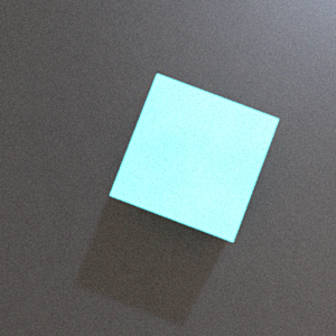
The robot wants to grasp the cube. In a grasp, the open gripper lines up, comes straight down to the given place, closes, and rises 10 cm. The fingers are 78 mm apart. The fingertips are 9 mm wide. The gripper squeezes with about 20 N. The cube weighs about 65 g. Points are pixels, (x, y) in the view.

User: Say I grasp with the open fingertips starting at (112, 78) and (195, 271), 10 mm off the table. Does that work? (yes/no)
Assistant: no
